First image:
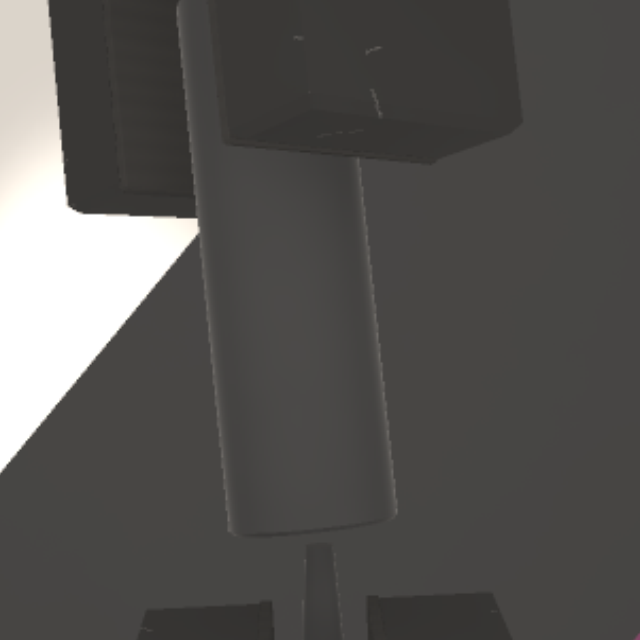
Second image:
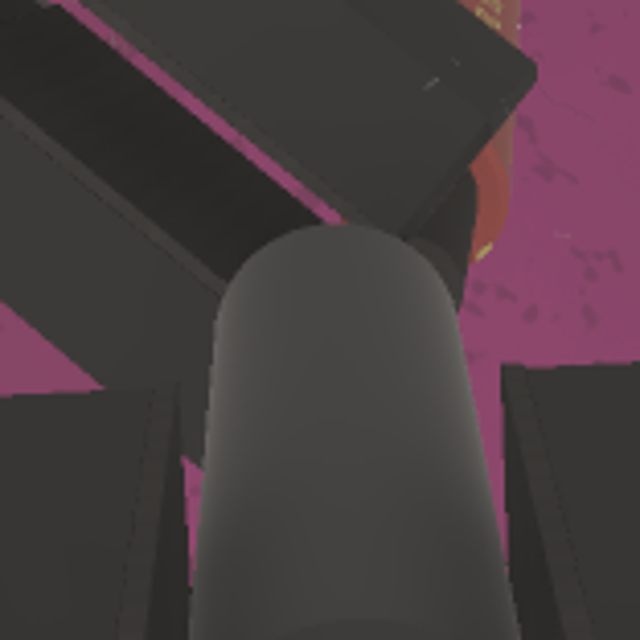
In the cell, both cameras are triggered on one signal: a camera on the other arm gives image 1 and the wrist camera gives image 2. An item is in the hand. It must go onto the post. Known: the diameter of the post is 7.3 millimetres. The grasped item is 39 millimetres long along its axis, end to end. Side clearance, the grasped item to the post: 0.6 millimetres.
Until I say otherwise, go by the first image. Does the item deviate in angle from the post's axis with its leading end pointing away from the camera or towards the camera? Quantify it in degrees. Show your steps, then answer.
If it were straight, the item would be seen about 80° from end-on
It's seen about 85° from end-on
Its back end leans 85 - 80 = 5° away from the camera, so its leading end points towards the camera
Final answer: towards, 5 degrees
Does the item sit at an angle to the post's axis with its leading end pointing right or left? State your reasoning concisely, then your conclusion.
Leading end at [313, 526]
20 mm back along its center line: [285, 257]
If it were straight, that would be at [302, 253]
The difference has a component of 17.8 px left
At about 13.62 px/mm, that's 17.8 / 13.62 = 1.3 mm
Its back end leans asin(1.3 / 20) = 4° that way, so its leading end points right
Final answer: right
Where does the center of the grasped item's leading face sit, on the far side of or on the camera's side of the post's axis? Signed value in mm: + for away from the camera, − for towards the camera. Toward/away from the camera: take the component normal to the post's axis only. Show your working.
The first image: leading end at [313, 526], post at [319, 545]
The second image: leading end at [336, 337], post at [391, 367]
Let g be the gap along the axis, d the offset away from the first image's camera, and s the offset to the right in the first image
s ≈ -0.3 mm
In the first image it looks 1.4 mm out along the axis: 0.98 g + 0.19 d = 1.4
In the second image it looks -3.0 mm across the axis (right is positive): 0.89 d - 0.46 s = -3.0
Solving: g = 2.1 mm, d = -3.5 mm
Final answer: -3.5
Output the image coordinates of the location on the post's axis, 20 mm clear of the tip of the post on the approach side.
[308, 284]
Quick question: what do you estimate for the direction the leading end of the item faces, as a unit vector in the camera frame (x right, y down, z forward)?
[0.10, 0.99, -0.05]
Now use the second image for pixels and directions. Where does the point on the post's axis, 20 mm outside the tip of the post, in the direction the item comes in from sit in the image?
[358, 549]
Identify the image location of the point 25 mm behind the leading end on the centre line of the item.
[349, 578]
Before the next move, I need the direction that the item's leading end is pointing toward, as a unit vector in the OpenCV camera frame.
[-0.01, -0.19, 0.98]
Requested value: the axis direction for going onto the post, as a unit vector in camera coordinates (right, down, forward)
[0.10, -0.19, 0.98]
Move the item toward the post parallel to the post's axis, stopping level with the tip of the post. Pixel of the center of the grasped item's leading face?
[340, 321]
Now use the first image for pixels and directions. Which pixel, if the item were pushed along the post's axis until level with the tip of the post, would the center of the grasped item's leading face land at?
[314, 555]
